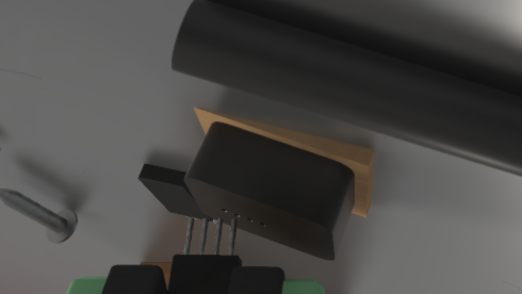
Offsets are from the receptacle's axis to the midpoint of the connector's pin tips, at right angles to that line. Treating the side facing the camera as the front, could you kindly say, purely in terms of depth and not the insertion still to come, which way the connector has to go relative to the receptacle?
Toward the back

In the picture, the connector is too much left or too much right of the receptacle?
Too much left

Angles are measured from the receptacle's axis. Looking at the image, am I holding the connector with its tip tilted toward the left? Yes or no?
Yes

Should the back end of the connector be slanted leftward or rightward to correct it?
It should be slanted leftward.

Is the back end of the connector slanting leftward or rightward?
It slants rightward.
